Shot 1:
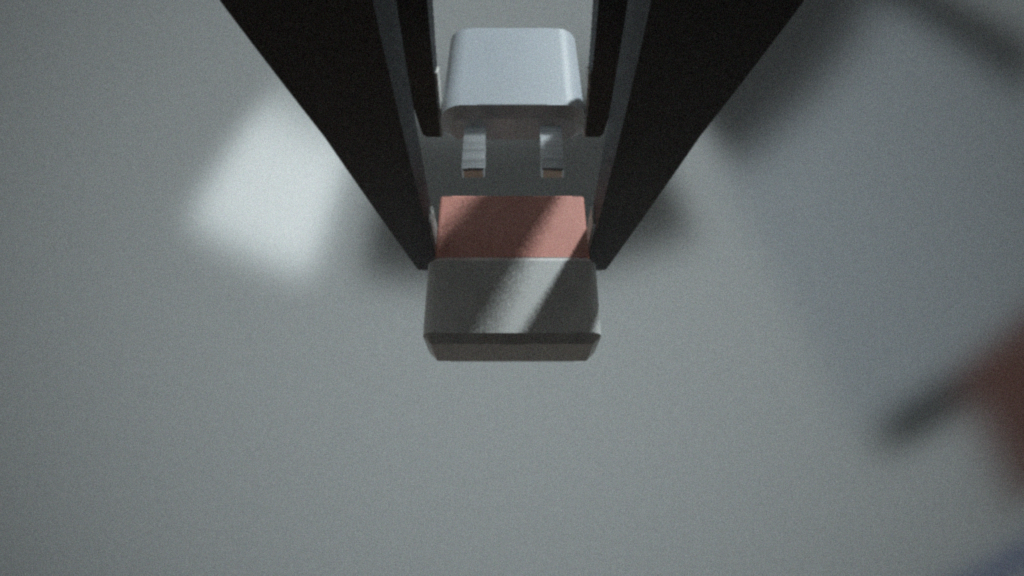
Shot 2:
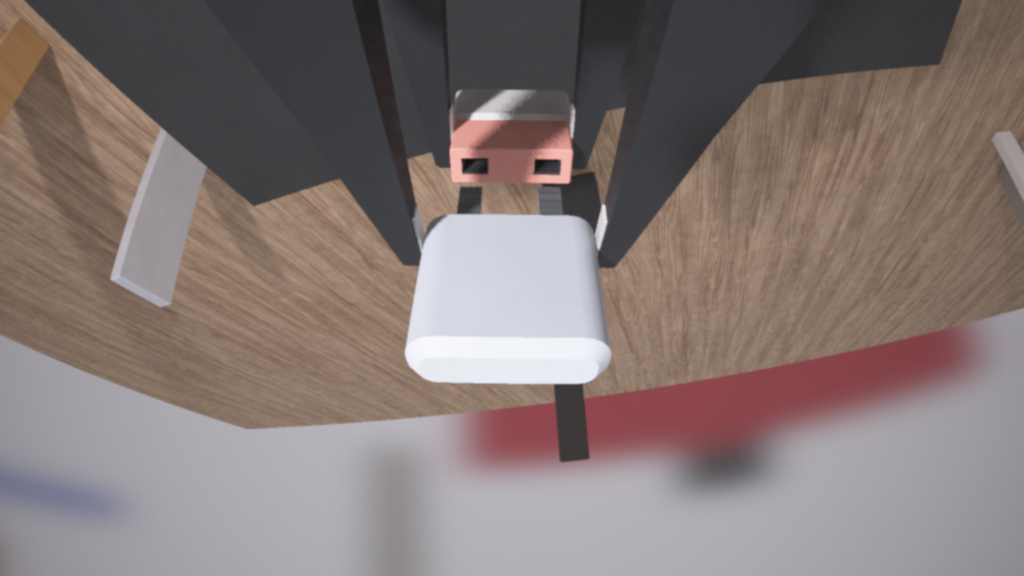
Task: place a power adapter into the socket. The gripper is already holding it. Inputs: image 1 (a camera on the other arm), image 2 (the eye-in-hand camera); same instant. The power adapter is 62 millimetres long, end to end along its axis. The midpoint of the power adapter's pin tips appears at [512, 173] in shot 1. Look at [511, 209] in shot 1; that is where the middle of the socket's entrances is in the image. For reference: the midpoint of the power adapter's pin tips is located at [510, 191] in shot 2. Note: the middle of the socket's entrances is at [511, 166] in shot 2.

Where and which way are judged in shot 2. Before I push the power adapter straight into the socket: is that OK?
Yes. It's lined up and straight, so guide it straight in.
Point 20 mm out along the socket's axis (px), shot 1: [511, 152]
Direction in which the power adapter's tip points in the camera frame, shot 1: [0.00, 0.89, -0.45]
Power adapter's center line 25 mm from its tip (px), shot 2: [509, 250]
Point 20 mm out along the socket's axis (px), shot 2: [510, 206]
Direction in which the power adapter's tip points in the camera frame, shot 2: [0.00, -0.72, 0.69]
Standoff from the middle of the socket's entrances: 12 mm
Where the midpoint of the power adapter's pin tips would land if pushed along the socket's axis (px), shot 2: [510, 167]
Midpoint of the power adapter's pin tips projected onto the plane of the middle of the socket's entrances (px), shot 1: [512, 209]
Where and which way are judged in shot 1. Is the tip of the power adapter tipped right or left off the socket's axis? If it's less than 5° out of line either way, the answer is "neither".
neither
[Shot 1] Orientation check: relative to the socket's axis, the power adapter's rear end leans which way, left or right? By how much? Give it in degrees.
0.0°
